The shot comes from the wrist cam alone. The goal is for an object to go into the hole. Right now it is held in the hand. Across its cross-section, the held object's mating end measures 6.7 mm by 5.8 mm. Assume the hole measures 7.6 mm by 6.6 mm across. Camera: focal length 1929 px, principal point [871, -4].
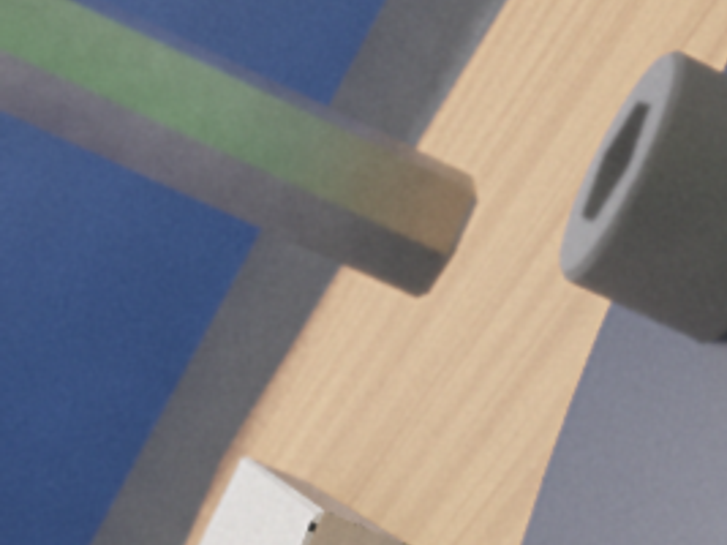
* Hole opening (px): [615, 160]
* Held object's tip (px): [452, 239]
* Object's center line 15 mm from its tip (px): [158, 102]
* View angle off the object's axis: 82.1°
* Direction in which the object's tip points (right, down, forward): [0.85, 0.45, 0.27]

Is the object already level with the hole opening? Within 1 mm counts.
No
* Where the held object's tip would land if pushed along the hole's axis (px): [561, 289]

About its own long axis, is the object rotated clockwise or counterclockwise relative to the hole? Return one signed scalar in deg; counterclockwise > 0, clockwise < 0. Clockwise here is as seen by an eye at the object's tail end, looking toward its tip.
-9.7

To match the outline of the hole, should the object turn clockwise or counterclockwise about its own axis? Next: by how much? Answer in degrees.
9.7° counterclockwise

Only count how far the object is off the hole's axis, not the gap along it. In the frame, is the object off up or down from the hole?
down

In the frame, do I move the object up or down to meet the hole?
up

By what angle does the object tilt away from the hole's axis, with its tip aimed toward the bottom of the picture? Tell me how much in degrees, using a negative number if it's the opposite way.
0.3

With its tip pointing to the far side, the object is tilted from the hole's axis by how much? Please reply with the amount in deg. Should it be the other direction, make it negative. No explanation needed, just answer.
0.0

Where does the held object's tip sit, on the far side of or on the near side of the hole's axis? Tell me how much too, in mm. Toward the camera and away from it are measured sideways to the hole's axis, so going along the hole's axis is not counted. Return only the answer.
1.7 mm to the near side
